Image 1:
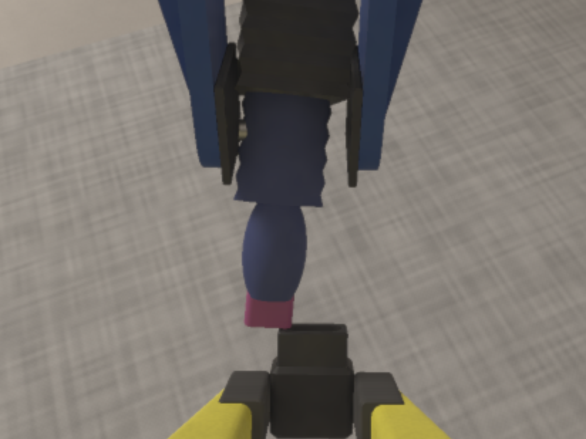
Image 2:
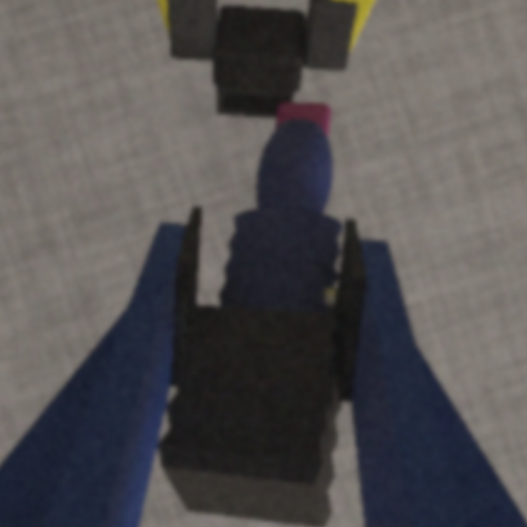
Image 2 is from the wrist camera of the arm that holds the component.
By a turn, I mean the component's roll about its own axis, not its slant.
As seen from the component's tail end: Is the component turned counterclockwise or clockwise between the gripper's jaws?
counterclockwise
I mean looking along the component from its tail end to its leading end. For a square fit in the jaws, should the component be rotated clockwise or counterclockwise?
clockwise
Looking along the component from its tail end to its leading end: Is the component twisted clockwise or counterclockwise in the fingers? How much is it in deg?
counterclockwise, 10°
